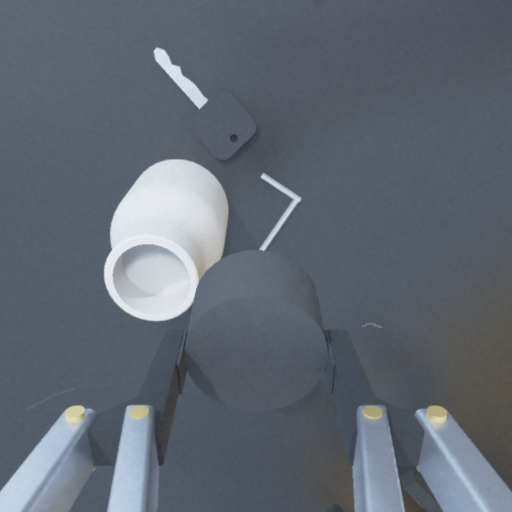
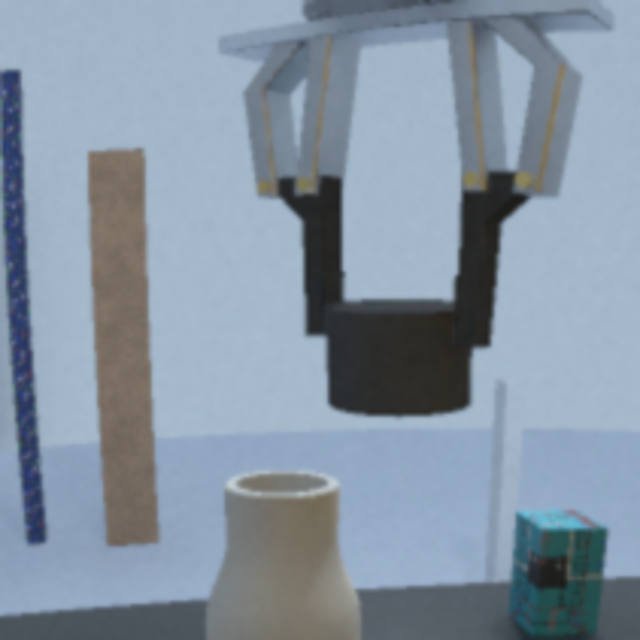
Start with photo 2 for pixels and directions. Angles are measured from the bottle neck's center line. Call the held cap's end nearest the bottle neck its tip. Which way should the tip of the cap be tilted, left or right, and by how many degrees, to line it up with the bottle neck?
Left, 2 degrees
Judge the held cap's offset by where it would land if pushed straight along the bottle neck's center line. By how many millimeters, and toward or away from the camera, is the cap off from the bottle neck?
20.2 mm toward the camera.
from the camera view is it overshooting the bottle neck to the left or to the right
to the right
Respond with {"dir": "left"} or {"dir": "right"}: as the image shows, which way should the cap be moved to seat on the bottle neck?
{"dir": "left"}
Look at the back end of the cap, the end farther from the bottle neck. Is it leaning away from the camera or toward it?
Toward it
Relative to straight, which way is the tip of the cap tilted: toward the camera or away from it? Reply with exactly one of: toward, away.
away
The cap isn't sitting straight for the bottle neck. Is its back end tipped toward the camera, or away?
Toward
